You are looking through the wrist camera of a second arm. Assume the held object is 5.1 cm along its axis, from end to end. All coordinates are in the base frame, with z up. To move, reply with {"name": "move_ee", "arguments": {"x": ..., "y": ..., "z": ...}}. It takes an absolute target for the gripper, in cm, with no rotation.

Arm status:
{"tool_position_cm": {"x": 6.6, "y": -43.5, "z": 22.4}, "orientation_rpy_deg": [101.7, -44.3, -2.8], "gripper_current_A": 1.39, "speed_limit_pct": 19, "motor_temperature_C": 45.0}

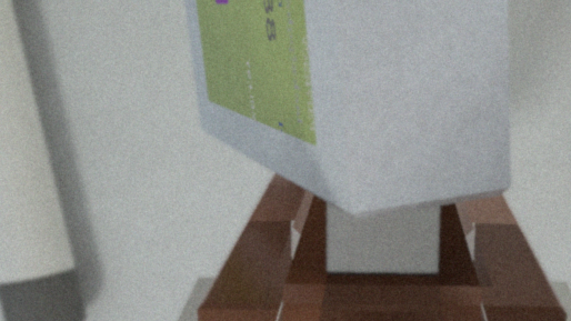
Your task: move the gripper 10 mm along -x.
{"name": "move_ee", "arguments": {"x": 5.6, "y": -43.5, "z": 22.4}}
